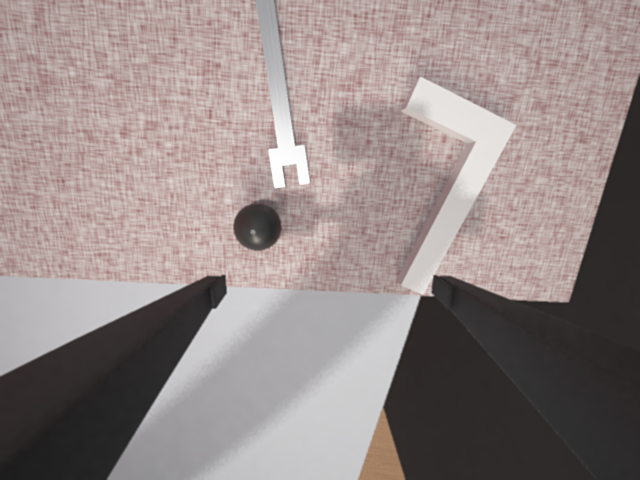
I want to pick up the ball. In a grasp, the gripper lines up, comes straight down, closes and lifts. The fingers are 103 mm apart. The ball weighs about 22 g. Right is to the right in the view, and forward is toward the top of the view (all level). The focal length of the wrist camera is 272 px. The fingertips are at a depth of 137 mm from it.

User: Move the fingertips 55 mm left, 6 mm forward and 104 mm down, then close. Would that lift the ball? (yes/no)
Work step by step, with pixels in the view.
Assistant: Open fingertips: (197, 229) and (318, 230)
Their height above the table: 23 mm
Way in: clear.
The fingers overlap it by 18 mm from their tips.
Width at the pads: 39 mm
Once gripped, the pads press on it about 10° from head-on.
Weight: about 22 g
Center of mass: (257, 227), 2 mm horizontally from the middle of where it's gripped
The pads can hold that.
Answer: yes

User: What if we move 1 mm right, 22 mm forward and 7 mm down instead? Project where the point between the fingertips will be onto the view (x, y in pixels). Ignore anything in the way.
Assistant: (332, 238)

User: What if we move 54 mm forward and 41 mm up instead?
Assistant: (341, 172)

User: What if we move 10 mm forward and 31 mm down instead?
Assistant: (327, 247)

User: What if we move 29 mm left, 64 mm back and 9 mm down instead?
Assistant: (278, 380)
